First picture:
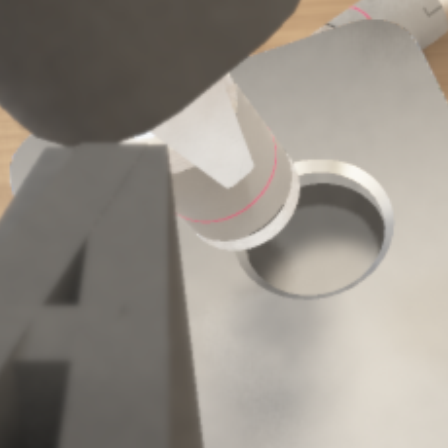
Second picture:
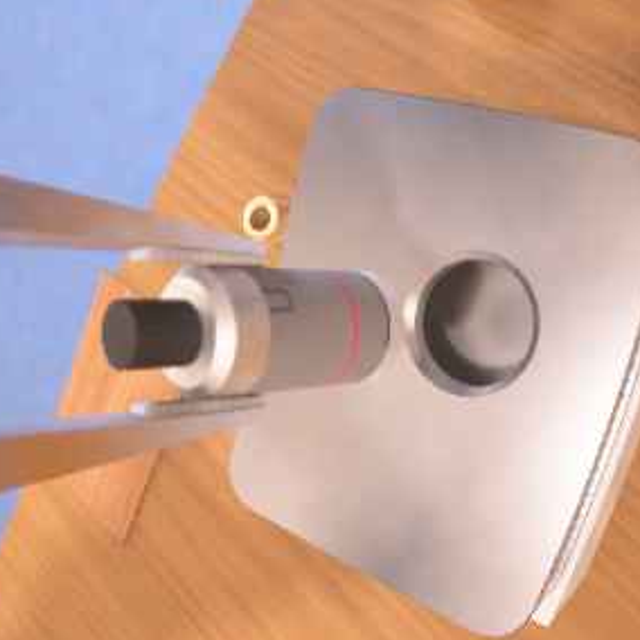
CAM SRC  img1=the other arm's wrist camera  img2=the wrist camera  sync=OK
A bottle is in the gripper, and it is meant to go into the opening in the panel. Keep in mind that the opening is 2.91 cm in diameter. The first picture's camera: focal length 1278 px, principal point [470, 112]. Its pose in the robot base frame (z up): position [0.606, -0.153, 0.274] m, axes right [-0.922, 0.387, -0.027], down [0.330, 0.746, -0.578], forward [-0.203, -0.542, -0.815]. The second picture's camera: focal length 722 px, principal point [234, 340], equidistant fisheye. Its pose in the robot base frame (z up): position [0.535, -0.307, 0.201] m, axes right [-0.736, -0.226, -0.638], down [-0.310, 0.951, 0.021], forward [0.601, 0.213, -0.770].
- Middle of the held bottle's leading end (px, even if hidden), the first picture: [246, 198]
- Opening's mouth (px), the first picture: [313, 226]
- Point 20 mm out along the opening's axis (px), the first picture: [300, 174]
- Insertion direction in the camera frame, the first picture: [0.03, 0.58, 0.82]
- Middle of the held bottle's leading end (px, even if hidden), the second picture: [369, 326]
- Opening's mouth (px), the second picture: [469, 323]
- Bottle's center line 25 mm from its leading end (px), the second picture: [276, 329]
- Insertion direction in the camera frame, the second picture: [0.64, -0.02, 0.77]
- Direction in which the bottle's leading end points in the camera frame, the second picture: [0.78, -0.04, 0.62]
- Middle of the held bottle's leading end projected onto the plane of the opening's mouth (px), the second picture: [420, 325]
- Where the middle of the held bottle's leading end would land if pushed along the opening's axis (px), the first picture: [267, 263]
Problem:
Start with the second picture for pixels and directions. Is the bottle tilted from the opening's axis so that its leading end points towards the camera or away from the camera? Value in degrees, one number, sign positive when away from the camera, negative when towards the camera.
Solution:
-12
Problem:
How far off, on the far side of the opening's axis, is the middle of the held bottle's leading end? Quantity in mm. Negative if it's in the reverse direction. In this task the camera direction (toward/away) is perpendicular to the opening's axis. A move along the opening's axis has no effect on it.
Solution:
12
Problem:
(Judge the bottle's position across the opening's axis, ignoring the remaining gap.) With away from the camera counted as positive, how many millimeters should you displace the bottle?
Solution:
-12 mm
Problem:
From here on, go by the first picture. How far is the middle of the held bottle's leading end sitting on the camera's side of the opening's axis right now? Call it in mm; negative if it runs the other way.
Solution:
5
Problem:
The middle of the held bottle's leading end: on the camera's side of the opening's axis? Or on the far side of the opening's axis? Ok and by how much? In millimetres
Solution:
5 mm to the camera's side
